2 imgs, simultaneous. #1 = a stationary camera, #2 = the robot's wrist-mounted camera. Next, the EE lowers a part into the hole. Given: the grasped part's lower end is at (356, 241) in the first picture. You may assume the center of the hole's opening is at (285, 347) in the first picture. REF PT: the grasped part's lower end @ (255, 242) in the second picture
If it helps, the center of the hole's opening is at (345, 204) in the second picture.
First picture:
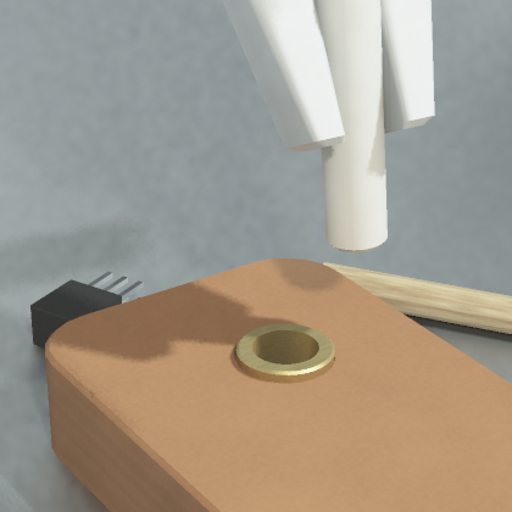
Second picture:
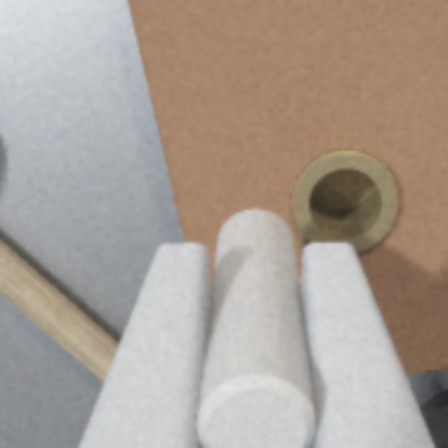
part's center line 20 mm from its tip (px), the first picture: (351, 118)
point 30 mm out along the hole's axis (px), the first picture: (287, 168)
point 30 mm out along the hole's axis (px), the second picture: (360, 282)
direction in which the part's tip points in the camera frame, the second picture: [0.00, -0.37, 0.93]
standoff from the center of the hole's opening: 15.6 mm
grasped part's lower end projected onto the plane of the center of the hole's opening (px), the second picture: (260, 207)
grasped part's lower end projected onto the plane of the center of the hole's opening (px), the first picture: (353, 329)
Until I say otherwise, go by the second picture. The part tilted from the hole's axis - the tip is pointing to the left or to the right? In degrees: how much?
3 degrees left
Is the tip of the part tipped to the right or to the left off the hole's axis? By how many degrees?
3 degrees left
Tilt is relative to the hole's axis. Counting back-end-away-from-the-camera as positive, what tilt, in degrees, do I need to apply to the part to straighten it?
-3 degrees
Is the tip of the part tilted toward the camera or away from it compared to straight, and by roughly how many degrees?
Toward the camera, 3°
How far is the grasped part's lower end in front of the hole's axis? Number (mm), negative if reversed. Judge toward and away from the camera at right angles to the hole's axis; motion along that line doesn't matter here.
-0.2
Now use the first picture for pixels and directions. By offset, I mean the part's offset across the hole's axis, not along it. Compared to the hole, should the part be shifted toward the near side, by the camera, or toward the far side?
Toward the near side, 5.8 mm.
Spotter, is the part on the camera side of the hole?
No
